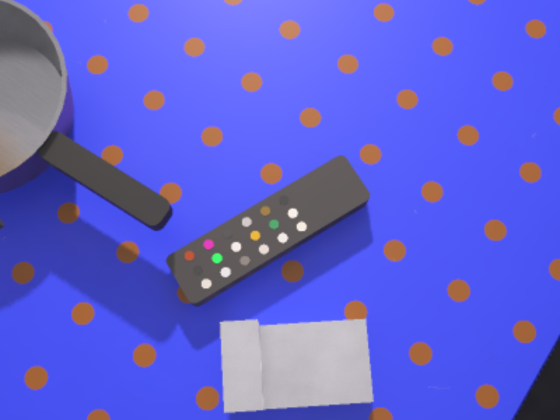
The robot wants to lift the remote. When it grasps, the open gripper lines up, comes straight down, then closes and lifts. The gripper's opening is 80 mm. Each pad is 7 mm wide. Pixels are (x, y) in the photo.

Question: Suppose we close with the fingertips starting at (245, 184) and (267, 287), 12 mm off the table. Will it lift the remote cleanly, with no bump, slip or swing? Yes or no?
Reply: Yes
